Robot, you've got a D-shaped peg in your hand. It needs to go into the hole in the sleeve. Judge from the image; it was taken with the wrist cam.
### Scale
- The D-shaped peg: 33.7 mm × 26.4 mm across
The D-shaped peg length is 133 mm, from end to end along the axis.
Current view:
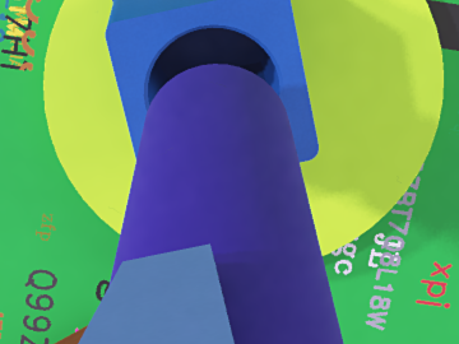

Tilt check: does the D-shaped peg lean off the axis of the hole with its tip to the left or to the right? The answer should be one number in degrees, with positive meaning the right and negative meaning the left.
1

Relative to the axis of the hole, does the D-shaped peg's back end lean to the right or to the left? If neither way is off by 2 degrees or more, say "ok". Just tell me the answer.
ok

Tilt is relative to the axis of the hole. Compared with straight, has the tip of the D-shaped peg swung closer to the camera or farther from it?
farther

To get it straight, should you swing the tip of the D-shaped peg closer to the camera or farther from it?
closer

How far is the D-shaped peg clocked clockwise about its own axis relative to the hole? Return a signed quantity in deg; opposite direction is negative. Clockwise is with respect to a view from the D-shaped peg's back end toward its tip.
0

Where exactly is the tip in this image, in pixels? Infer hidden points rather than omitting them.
[216, 134]

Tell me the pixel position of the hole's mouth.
[213, 92]

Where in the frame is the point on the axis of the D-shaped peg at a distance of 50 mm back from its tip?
[217, 213]

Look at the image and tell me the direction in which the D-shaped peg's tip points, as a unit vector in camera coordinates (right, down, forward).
[0.02, -0.25, 0.97]

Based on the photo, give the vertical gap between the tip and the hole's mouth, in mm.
30.2 mm

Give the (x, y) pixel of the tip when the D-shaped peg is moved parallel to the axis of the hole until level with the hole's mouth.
[213, 92]

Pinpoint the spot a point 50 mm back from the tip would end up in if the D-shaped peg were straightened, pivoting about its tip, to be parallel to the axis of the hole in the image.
[224, 229]
